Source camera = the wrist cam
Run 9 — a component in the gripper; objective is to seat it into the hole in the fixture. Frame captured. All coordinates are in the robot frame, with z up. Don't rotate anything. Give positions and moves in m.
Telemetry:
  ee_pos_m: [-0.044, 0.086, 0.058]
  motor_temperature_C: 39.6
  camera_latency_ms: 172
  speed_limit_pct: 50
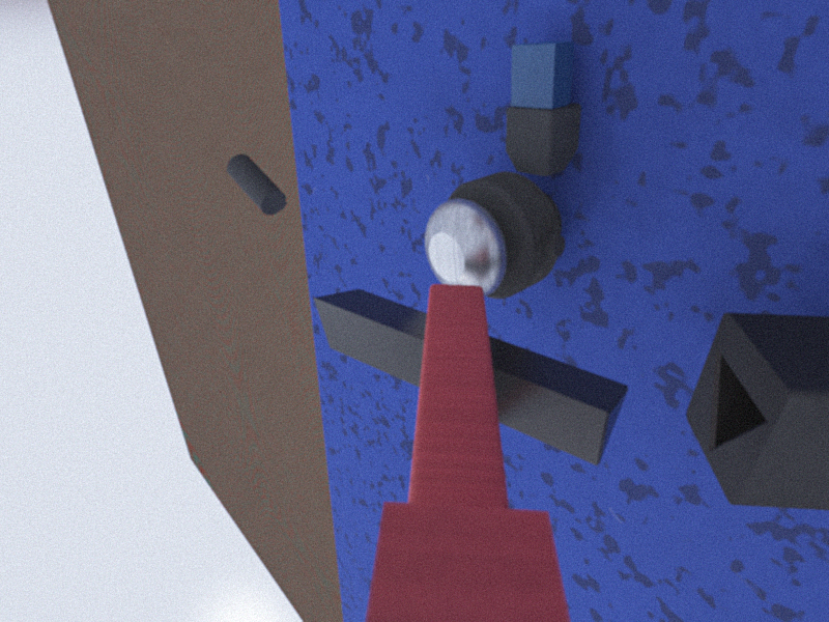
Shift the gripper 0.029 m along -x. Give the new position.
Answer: [-0.073, 0.086, 0.058]
